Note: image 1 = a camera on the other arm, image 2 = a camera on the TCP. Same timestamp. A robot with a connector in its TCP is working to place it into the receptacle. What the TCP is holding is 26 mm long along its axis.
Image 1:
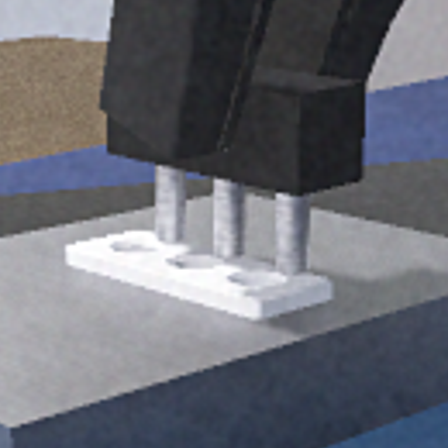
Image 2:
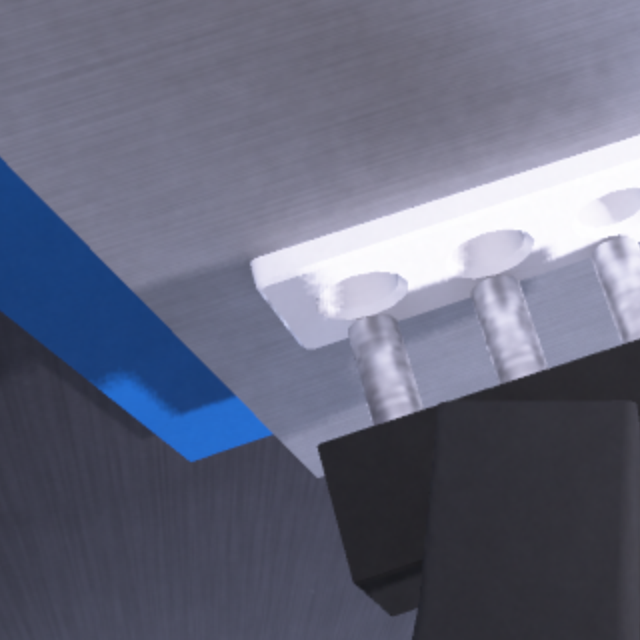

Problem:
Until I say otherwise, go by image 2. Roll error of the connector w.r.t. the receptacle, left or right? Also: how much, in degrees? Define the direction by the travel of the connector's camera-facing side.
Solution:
0.0 degrees
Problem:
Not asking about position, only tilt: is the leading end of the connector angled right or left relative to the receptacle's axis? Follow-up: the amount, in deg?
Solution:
right, 0.7 degrees
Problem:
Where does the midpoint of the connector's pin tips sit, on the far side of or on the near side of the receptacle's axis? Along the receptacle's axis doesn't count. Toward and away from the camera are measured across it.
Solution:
far side
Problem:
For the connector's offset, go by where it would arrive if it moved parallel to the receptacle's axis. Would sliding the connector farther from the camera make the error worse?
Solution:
Yes
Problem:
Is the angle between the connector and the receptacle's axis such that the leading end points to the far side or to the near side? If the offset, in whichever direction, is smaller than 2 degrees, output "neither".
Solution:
neither
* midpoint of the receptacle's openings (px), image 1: (194, 261)
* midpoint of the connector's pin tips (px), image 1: (229, 252)
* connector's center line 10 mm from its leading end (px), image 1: (229, 183)
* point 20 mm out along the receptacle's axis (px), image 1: (195, 118)
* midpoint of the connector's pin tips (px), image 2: (494, 288)
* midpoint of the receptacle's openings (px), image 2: (490, 254)
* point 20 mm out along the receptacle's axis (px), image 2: (558, 450)
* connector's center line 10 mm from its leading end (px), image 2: (525, 380)
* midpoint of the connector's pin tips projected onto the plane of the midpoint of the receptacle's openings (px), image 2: (493, 285)
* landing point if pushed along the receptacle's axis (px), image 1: (229, 255)
